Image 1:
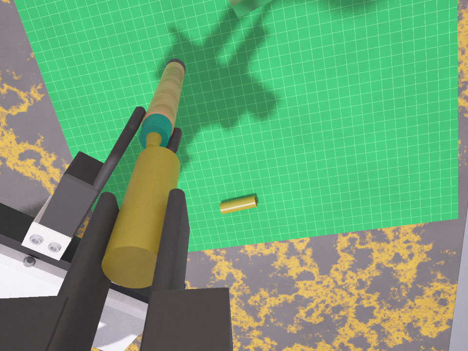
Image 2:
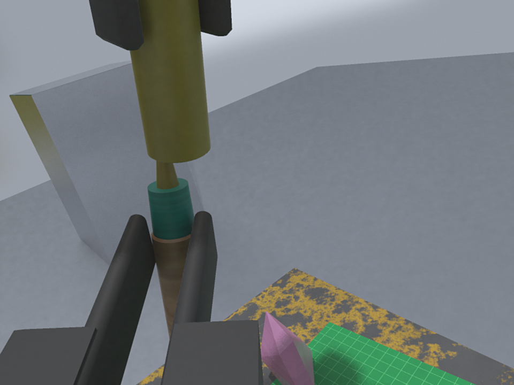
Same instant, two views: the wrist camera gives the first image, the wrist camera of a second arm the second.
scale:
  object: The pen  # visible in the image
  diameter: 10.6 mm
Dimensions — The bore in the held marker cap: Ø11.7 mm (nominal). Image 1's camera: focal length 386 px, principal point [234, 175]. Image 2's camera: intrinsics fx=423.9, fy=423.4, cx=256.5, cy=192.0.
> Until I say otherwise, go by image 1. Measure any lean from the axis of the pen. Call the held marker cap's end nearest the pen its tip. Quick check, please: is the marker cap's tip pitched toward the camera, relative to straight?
Yes

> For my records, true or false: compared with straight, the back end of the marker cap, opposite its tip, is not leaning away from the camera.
False

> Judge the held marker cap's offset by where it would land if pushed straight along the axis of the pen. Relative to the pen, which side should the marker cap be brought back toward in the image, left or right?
Left

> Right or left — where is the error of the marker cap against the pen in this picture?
Right

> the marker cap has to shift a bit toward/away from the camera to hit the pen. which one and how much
toward, 4.1 mm
